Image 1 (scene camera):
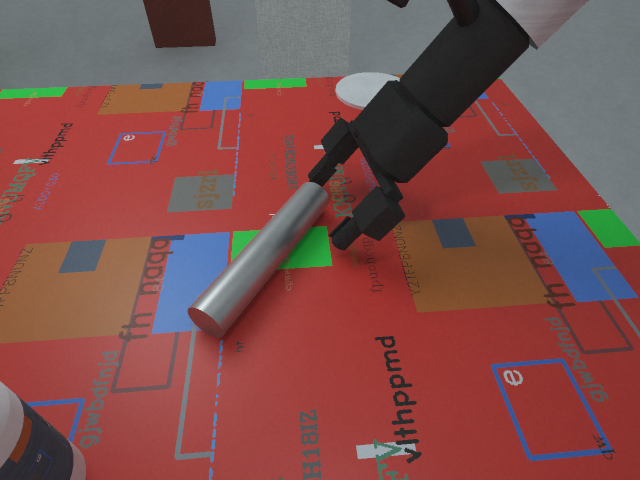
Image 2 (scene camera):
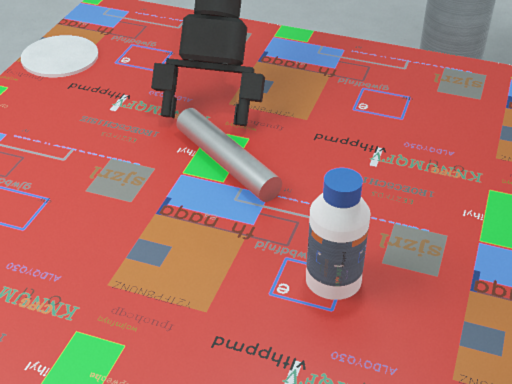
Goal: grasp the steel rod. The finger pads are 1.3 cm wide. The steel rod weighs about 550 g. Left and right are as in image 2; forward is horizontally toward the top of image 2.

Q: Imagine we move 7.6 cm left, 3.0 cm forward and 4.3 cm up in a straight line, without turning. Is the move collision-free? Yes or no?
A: Yes
